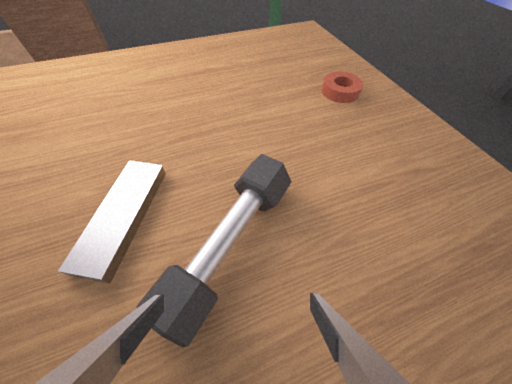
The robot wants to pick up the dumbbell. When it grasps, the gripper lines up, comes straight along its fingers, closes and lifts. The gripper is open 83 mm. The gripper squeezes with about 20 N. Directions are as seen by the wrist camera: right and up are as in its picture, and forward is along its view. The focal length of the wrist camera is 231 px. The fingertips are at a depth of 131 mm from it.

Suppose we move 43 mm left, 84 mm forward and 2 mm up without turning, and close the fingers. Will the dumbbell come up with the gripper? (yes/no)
no
